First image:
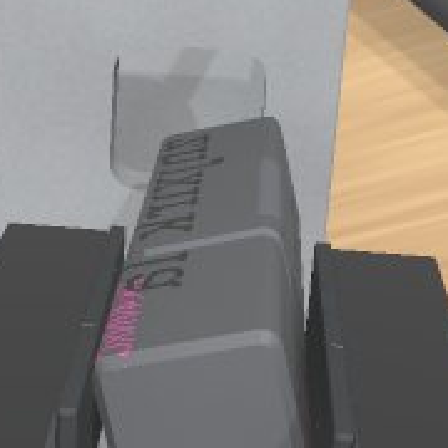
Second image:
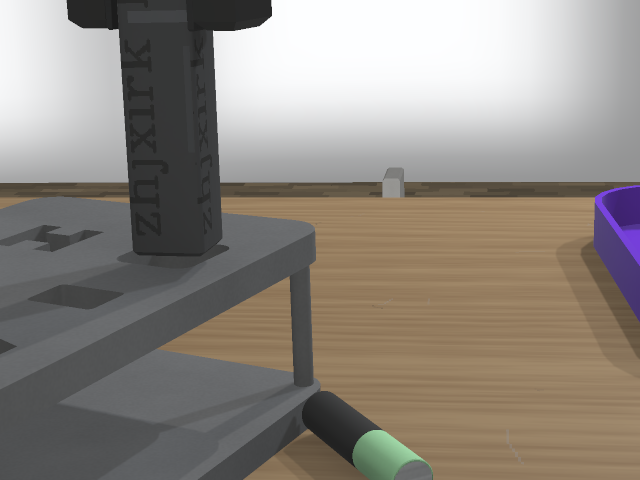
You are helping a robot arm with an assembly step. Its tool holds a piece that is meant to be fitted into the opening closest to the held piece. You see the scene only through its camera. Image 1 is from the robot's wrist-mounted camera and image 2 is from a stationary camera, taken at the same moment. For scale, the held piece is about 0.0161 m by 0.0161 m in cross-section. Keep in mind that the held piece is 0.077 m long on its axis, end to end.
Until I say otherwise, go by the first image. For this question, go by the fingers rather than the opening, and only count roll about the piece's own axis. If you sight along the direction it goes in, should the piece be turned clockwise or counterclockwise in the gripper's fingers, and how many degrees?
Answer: Clockwise, 16 degrees

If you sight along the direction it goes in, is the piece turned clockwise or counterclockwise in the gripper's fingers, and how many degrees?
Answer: Counterclockwise, 16 degrees

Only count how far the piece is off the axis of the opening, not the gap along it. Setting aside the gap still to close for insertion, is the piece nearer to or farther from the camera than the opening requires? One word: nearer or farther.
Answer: farther

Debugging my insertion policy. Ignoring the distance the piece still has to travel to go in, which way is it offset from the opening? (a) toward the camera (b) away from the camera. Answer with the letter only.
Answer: b

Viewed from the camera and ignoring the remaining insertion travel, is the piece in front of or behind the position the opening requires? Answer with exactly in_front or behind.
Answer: behind

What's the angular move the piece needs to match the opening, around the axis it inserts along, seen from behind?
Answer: 16 degrees clockwise

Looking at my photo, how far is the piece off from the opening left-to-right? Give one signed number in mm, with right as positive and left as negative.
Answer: +7 mm

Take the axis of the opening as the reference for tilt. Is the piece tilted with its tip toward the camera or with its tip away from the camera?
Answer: It's tilted 2° with its tip away from the camera.

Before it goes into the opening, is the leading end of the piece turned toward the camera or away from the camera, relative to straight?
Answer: away
